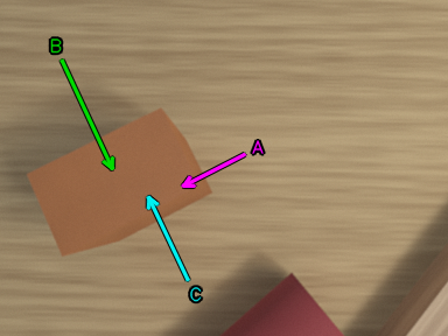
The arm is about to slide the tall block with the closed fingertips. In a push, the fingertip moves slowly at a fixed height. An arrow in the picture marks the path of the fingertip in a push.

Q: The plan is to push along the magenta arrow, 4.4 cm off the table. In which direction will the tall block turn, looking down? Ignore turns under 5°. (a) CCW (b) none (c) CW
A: c
